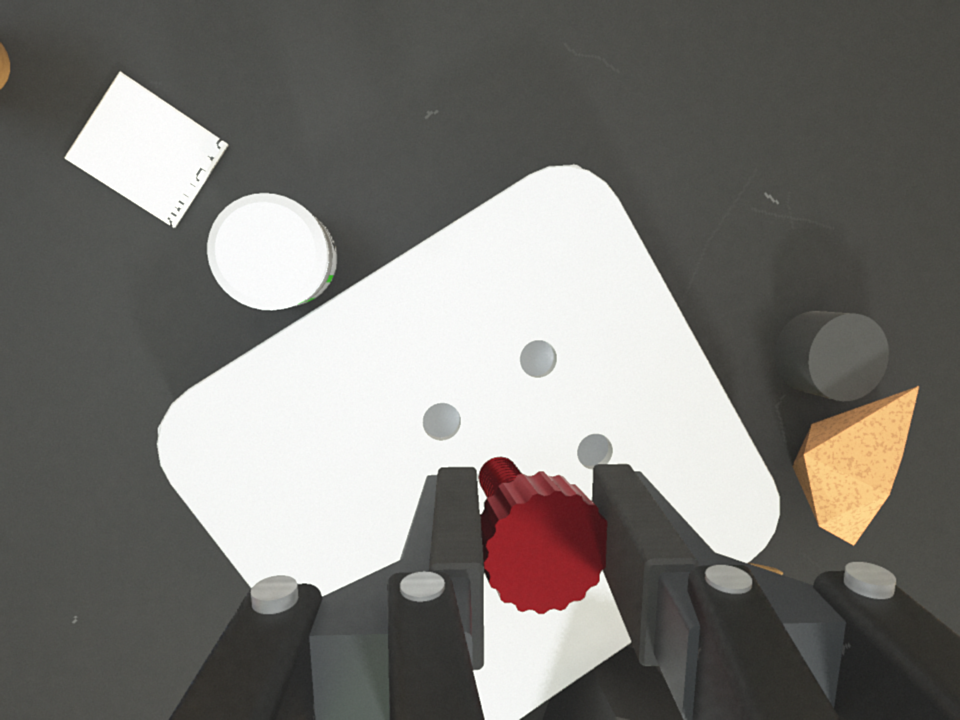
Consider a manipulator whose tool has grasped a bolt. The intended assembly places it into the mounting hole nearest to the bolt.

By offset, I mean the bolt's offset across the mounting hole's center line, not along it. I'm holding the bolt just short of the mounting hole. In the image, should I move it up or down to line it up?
up
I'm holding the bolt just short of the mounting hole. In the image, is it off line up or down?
down
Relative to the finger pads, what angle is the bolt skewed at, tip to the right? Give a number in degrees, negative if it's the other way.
-11
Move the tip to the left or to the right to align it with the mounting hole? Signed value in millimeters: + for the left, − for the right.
8.3
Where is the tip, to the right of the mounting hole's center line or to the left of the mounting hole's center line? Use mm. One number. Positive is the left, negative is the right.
-8.3
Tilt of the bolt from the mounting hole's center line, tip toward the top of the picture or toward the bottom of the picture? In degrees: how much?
Up, 4 degrees
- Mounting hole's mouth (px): (441, 421)
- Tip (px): (497, 475)
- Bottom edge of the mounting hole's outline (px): (441, 440)
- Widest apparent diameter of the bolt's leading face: 40 px
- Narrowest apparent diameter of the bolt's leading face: 37 px
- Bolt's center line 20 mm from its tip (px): (528, 522)
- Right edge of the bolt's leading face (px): (517, 473)
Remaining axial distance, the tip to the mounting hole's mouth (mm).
Unclear from nearly end-on: about 17 to 32 mm. A look from the side would help.
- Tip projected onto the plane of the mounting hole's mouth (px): (477, 438)
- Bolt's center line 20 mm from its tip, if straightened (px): (519, 513)
